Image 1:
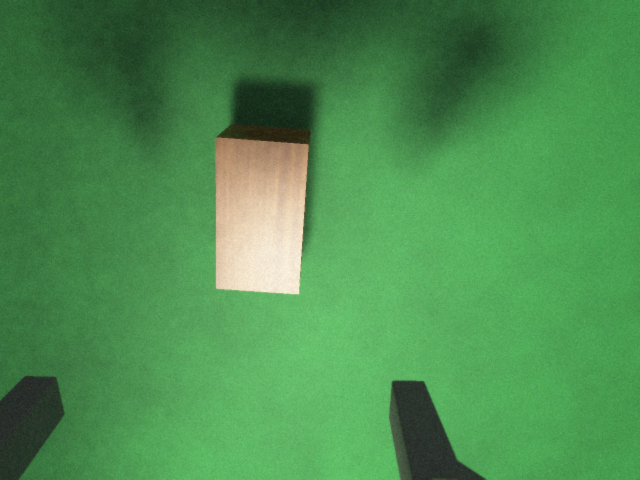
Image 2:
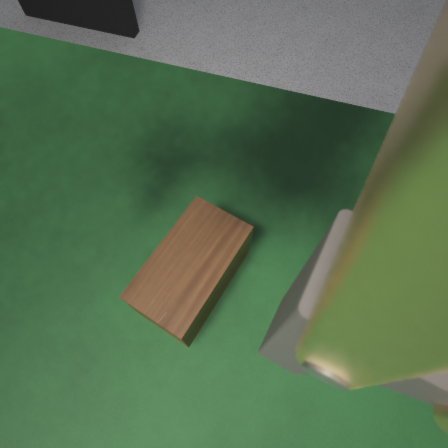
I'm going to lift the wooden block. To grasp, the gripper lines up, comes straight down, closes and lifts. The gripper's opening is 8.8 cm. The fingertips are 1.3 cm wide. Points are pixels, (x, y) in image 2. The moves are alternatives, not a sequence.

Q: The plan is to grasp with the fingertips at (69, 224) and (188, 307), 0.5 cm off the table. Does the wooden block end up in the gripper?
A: No

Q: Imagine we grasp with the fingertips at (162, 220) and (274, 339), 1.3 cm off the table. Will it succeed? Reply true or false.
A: true

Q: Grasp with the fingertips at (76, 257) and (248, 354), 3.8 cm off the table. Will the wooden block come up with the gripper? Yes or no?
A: No

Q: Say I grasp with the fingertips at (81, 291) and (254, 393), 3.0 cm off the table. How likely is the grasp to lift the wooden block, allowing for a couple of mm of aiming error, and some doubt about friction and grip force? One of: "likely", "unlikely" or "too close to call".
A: too close to call

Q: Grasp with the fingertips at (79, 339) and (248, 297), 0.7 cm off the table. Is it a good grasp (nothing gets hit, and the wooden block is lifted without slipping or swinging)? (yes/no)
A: no

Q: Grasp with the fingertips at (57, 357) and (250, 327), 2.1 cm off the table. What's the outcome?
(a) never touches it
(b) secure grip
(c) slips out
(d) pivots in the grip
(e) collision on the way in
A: c

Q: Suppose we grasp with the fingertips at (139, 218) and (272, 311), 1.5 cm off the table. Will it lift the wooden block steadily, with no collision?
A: Yes

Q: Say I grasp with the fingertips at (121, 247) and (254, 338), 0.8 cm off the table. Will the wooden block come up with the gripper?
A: Yes.

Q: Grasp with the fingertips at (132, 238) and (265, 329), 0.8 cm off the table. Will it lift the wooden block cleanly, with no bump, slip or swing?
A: Yes

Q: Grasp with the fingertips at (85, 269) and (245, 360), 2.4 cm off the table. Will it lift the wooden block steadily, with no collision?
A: Yes
